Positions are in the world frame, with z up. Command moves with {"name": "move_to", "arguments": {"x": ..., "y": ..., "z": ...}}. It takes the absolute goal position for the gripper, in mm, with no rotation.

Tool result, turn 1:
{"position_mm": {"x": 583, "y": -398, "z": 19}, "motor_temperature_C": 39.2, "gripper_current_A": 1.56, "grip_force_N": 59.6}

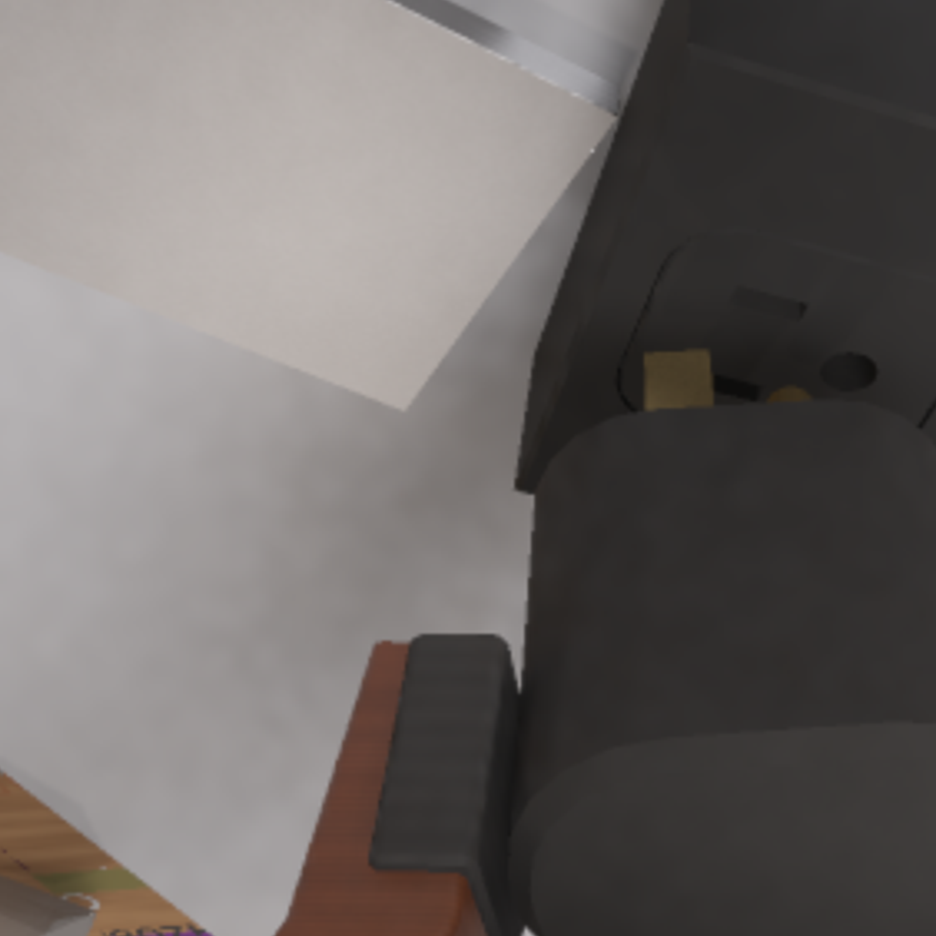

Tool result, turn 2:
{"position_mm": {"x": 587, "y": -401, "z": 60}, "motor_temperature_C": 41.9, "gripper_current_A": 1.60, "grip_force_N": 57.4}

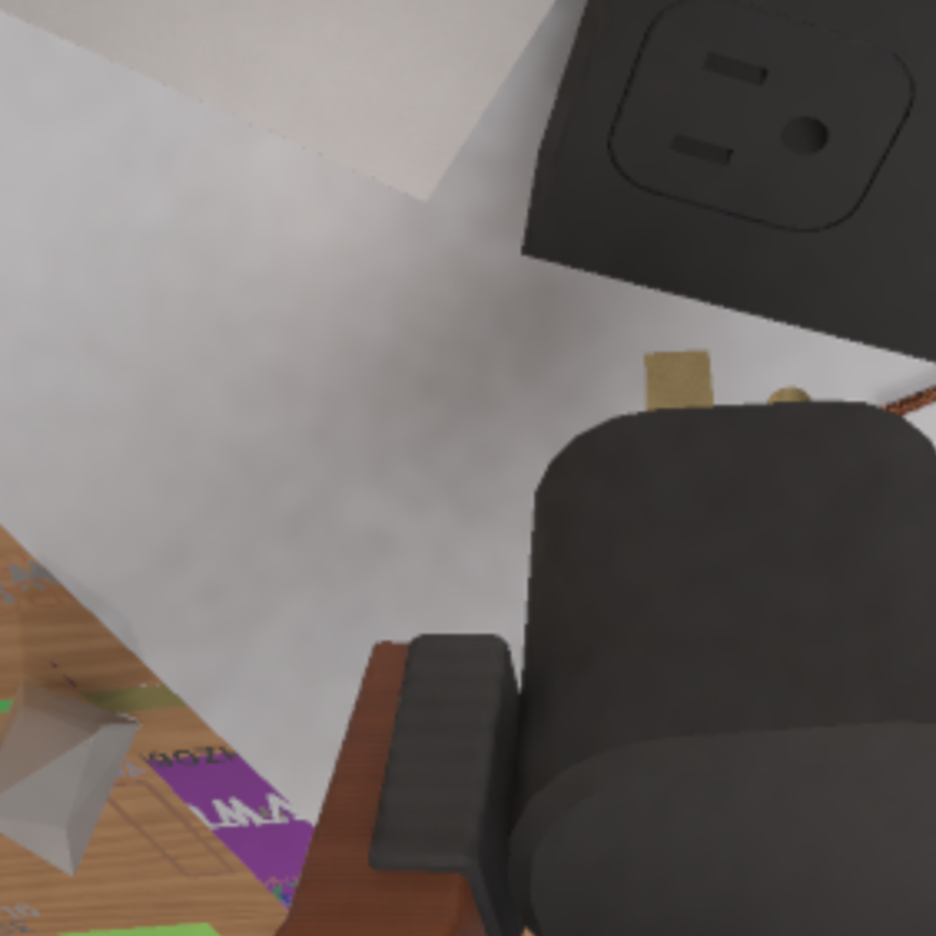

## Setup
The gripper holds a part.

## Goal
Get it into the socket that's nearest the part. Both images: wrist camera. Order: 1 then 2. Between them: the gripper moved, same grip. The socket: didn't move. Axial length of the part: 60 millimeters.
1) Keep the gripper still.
{"name": "move_to", "arguments": {"x": 587, "y": -401, "z": 60}}
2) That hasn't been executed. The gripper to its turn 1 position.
{"name": "move_to", "arguments": {"x": 583, "y": -398, "z": 19}}
